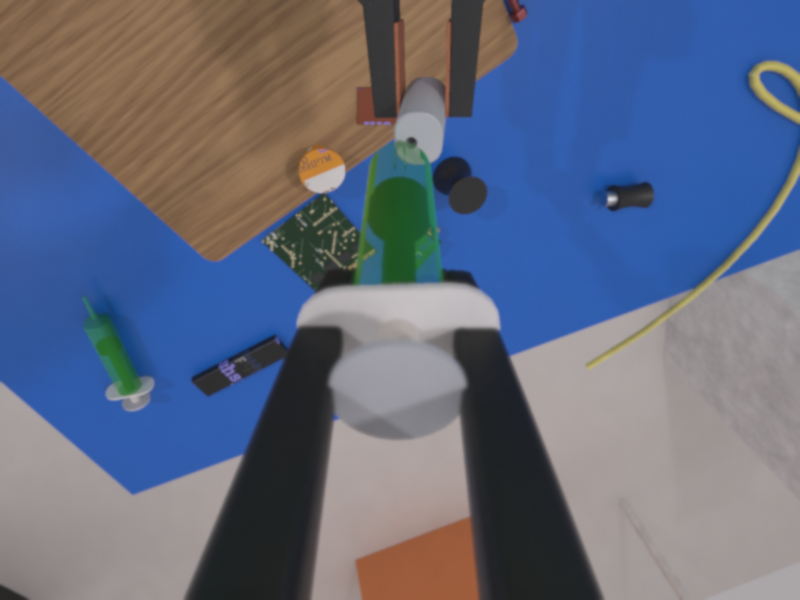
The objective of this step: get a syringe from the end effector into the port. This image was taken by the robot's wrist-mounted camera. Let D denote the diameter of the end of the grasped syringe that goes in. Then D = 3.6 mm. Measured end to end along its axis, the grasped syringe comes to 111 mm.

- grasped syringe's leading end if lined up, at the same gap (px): [410, 144]
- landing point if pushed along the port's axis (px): [400, 142]
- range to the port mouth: 17.7 cm
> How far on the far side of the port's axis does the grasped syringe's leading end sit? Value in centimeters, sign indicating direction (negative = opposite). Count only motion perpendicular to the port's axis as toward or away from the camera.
0.1
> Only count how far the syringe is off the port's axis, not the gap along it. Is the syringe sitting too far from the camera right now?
Yes
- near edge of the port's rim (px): [412, 137]
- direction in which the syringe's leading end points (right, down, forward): [0.00, -0.61, 0.79]
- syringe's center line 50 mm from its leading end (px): [399, 215]
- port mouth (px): [411, 142]
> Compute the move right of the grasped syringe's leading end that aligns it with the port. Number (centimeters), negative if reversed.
0.3
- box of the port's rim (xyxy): [405, 137, 417, 148]
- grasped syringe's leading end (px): [400, 144]
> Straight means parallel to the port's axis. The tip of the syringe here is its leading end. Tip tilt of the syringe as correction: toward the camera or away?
As correction, the tip should be tilted 5.1° toward the camera.
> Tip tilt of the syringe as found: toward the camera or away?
As found, the tip is tilted 5.1° away from the camera.
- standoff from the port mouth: 0.1 cm
